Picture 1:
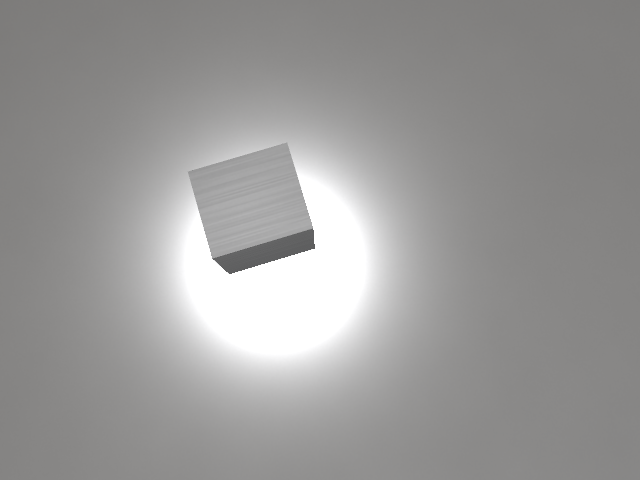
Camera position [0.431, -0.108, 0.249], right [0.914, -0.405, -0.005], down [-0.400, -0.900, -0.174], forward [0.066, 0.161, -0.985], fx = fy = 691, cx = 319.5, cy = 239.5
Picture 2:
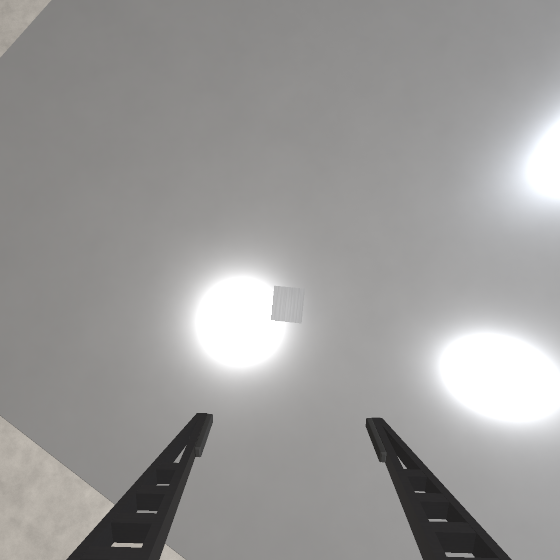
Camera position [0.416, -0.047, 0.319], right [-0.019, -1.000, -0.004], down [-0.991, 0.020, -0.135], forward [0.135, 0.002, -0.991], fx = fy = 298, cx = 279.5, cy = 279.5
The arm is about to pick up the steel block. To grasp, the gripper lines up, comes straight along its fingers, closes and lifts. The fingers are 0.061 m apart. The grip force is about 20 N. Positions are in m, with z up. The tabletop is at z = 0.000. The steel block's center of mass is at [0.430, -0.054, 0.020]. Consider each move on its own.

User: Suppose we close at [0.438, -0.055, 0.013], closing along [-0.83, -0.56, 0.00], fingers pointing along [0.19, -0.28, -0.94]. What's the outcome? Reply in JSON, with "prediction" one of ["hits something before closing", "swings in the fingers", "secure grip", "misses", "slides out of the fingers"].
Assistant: {"prediction": "secure grip"}

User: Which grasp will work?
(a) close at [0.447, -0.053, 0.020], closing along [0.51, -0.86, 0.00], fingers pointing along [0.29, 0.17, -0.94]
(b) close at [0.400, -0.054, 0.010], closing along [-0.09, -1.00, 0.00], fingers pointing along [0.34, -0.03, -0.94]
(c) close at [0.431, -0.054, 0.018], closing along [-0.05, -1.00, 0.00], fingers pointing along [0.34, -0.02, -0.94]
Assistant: (c)

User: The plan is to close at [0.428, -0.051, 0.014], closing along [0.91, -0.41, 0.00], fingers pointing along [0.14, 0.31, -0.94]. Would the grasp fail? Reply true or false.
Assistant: false

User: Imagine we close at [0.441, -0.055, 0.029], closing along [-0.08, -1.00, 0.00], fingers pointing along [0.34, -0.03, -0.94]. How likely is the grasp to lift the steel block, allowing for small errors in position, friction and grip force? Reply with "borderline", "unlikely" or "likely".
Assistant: likely

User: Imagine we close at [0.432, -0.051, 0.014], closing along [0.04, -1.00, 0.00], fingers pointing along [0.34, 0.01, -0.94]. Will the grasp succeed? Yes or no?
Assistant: Yes

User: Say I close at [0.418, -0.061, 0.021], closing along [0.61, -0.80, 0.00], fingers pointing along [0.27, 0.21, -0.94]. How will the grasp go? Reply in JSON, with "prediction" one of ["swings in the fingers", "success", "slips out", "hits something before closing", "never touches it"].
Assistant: {"prediction": "slips out"}

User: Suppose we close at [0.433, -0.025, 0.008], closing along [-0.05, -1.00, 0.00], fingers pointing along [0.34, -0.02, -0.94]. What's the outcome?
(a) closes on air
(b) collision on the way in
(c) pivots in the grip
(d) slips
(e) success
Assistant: b

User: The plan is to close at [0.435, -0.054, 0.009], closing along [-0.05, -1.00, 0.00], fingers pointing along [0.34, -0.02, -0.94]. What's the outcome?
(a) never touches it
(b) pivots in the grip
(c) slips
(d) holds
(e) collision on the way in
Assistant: d
